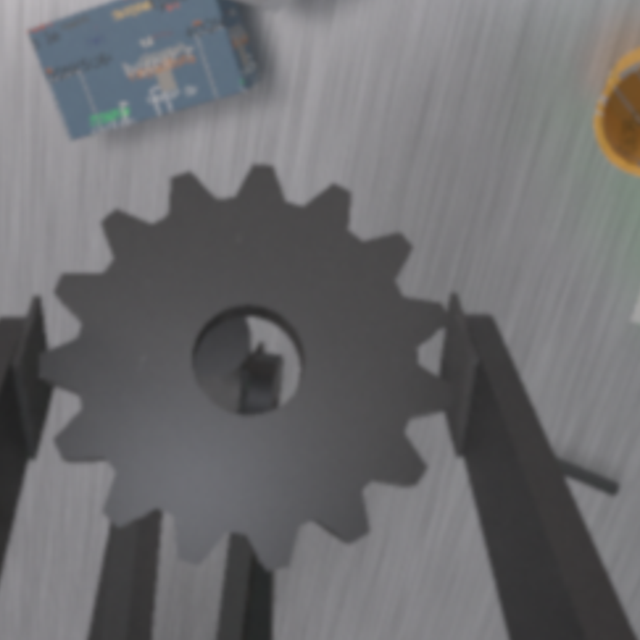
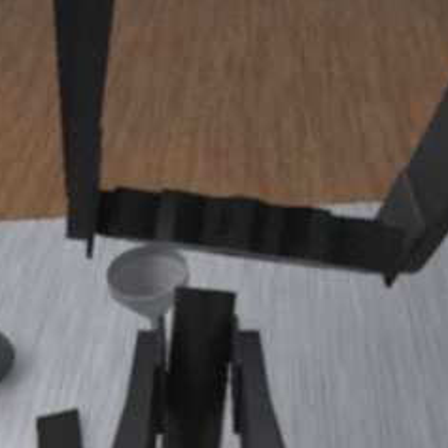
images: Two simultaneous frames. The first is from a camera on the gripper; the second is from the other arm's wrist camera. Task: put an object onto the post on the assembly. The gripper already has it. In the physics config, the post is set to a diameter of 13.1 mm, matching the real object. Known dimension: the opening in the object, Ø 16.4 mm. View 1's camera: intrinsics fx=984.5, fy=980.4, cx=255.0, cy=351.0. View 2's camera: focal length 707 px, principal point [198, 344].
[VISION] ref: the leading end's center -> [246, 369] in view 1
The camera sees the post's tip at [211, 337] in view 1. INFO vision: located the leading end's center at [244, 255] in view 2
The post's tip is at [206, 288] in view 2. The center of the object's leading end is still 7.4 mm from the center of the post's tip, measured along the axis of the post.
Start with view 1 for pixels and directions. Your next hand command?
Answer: Swing the object's rear end 2 deg to the left, pivoting on its leading end. Move the object 6 mm to the left and 7 mm toward the top of the picture. Then guide it straight on.
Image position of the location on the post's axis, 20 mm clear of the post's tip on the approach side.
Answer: [206, 307]
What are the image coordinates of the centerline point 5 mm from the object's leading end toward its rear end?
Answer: [247, 363]
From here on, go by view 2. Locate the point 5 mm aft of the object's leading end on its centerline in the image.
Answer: [247, 230]
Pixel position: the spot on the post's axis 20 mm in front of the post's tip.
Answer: [215, 191]
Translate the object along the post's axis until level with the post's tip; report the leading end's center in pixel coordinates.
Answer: [240, 292]
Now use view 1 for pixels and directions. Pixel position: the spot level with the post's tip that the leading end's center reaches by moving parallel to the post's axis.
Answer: [246, 377]
